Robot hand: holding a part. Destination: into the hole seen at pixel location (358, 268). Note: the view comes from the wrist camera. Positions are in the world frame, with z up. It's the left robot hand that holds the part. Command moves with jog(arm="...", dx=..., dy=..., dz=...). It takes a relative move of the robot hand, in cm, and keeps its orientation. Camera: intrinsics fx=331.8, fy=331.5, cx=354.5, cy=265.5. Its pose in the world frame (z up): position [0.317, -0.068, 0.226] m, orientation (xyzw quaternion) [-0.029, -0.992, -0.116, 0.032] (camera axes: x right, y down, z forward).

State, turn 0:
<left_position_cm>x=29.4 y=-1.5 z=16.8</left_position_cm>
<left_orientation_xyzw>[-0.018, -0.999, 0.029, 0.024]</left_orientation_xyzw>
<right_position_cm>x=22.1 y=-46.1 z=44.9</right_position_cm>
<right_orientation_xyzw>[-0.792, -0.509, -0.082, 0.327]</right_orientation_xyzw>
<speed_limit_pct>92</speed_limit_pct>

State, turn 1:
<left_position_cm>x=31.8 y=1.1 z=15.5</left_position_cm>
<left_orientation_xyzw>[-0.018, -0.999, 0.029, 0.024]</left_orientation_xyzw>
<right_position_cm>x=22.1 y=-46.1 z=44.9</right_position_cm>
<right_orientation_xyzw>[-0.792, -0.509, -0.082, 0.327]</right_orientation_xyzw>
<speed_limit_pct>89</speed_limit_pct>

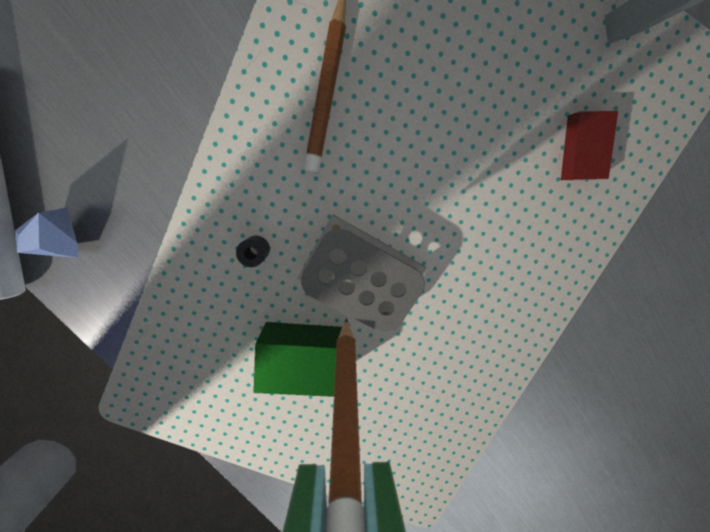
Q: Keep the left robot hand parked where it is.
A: jog(arm="left", dx=0.0, dy=0.0, dz=0.0)
